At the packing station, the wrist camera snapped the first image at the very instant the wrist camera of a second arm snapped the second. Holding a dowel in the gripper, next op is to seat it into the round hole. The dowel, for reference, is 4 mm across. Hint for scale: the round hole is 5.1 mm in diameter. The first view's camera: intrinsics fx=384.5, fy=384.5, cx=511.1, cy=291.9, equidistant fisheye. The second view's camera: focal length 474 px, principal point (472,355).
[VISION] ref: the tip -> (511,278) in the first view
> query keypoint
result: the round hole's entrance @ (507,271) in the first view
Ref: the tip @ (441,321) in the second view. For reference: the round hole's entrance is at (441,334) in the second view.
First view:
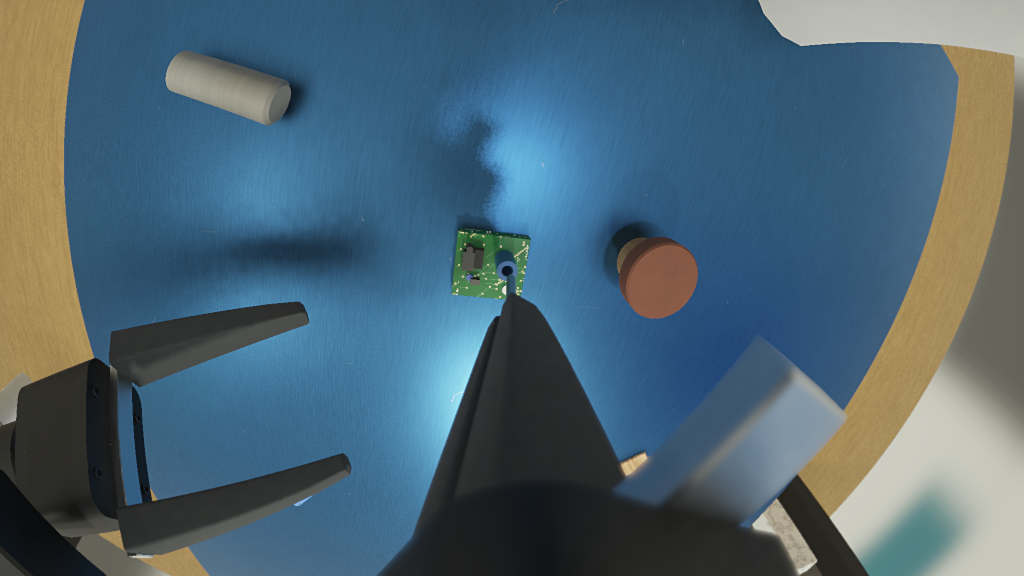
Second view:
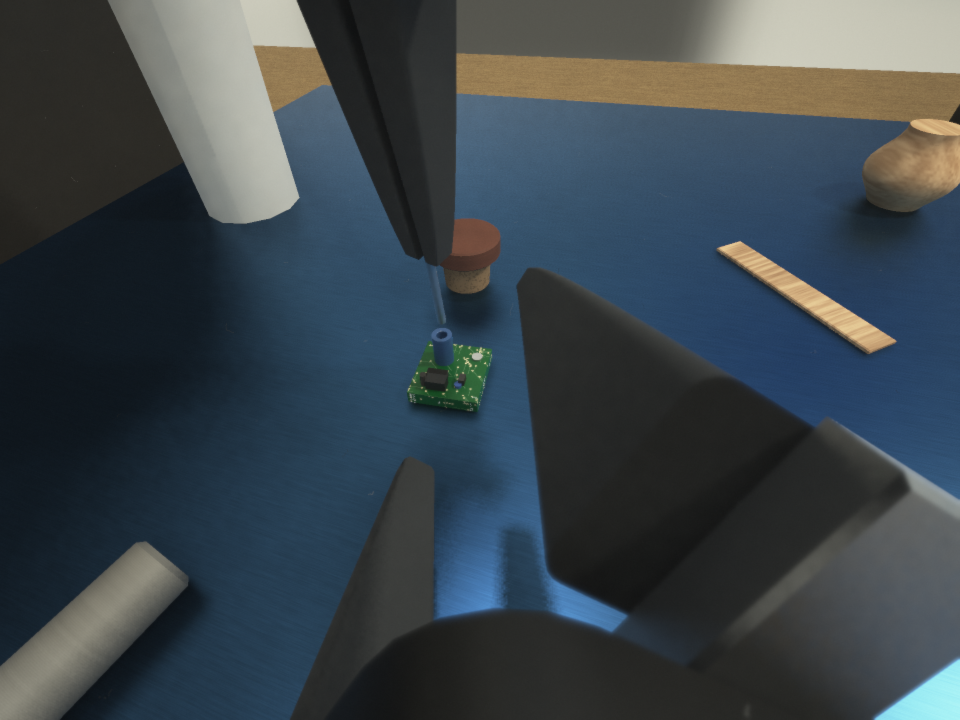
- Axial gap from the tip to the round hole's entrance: 8 mm
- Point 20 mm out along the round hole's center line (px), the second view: (437,301)
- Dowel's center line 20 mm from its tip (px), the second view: (435,289)
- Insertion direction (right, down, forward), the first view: [-0.10, -0.41, 0.91]
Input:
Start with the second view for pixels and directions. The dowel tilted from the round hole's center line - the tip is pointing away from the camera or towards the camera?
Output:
Away
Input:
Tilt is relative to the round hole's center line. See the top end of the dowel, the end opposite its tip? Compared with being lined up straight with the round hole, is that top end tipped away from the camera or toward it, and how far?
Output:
Toward the camera, 5.4 degrees.
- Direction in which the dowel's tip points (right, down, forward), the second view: [0.09, 0.63, 0.77]
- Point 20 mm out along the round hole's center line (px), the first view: (512,288)
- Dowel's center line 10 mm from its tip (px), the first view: (511,287)
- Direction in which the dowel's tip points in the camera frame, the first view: [0.00, -0.37, 0.93]
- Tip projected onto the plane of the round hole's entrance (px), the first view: (509,272)
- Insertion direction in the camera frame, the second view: [0.04, 0.71, 0.70]
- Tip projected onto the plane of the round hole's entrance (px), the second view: (443,333)
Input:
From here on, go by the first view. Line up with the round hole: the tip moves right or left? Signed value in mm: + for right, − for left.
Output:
-1
